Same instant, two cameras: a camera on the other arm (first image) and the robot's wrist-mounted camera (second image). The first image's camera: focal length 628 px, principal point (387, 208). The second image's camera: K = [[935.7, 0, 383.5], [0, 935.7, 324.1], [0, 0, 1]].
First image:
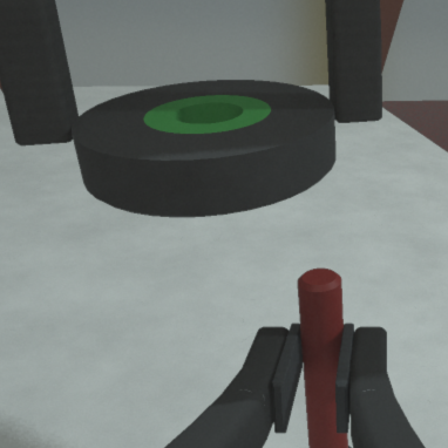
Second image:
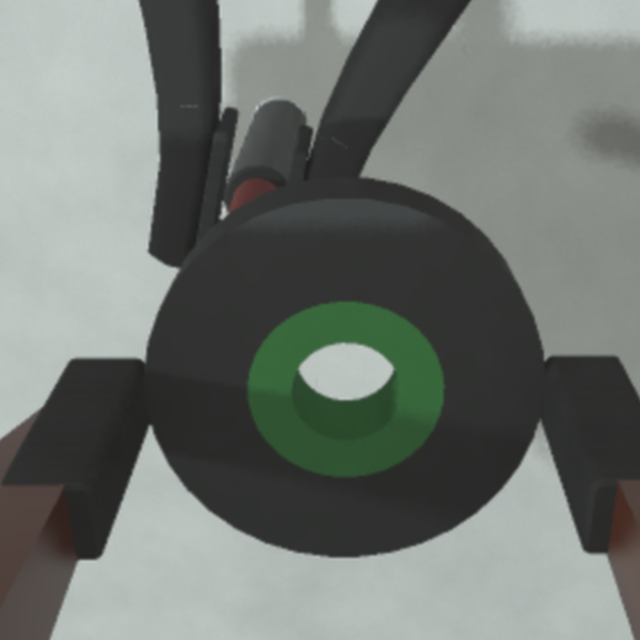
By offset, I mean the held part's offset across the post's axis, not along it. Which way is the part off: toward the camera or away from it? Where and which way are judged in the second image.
Toward the camera, 12.4 mm.
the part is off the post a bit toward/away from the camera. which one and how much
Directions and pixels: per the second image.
toward, 12.4 mm
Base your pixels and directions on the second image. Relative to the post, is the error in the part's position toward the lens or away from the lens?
Toward the lens
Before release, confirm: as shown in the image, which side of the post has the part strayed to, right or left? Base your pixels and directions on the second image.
Right
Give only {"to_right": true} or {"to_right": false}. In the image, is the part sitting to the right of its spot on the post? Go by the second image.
{"to_right": true}
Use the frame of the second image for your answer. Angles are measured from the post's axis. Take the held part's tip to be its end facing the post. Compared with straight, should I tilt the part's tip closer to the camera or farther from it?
Closer to the camera.
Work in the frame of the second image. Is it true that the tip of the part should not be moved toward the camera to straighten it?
No
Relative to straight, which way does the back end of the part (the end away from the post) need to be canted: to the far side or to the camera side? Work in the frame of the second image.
Far side
